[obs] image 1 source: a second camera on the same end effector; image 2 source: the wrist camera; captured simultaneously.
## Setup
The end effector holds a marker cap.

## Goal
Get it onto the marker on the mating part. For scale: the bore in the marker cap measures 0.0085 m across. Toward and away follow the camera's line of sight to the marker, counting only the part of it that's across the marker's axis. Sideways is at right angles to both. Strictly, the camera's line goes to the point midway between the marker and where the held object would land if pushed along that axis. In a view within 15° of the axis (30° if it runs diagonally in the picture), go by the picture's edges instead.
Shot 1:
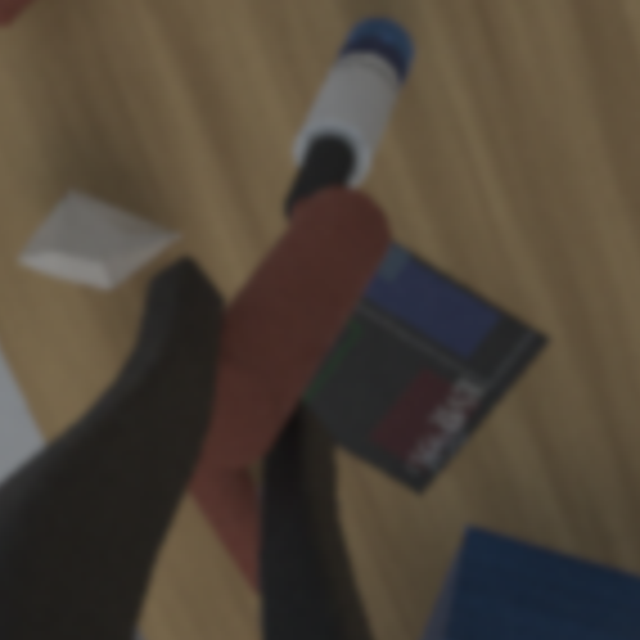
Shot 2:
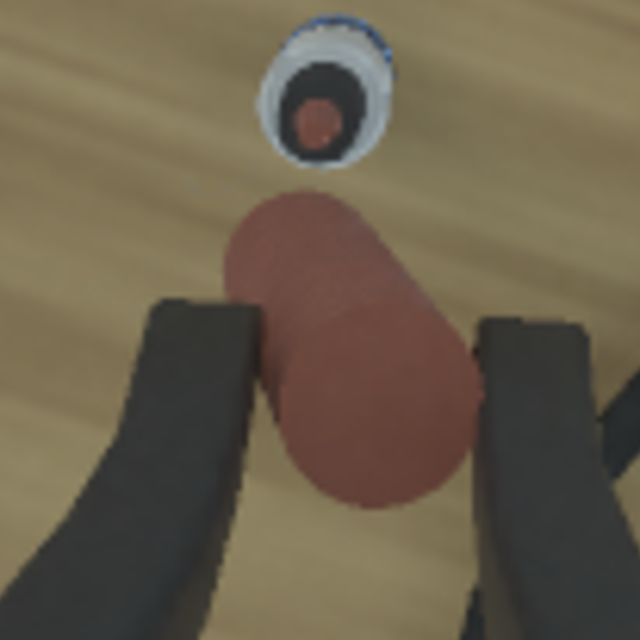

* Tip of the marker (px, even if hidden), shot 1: (290, 248)
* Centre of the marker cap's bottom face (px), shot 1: (345, 230)
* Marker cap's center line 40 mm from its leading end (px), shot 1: (245, 375)
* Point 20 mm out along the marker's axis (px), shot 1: (252, 332)
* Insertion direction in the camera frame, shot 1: [0.13, -0.35, 0.93]
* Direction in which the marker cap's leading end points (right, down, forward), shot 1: [0.20, -0.24, 0.95]
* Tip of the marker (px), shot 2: (313, 134)
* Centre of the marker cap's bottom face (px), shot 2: (301, 268)
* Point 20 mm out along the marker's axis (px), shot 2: (304, 162)
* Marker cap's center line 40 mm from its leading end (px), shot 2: (363, 374)
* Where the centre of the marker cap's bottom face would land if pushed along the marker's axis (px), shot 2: (303, 262)
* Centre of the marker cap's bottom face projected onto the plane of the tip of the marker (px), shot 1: (351, 216)
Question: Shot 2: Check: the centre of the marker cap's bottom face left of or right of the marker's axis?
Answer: Left
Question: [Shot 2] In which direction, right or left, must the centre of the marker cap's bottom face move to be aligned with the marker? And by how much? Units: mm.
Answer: Right, 0.7 mm
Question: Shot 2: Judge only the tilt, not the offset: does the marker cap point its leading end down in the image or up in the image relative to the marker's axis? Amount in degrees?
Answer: Up, 1°
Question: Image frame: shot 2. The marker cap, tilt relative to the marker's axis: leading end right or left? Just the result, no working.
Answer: Left
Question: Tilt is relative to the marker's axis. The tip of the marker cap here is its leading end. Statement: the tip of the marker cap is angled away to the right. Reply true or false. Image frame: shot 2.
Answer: false
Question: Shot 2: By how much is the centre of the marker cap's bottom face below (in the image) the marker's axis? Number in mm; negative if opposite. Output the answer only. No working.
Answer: 9.3
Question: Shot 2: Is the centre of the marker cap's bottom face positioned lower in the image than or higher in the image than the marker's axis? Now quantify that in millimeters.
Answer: Lower, 9.3 mm
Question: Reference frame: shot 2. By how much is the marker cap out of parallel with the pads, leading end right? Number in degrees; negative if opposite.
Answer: -7
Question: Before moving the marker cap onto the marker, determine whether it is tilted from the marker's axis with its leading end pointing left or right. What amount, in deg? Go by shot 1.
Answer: Right, 6°
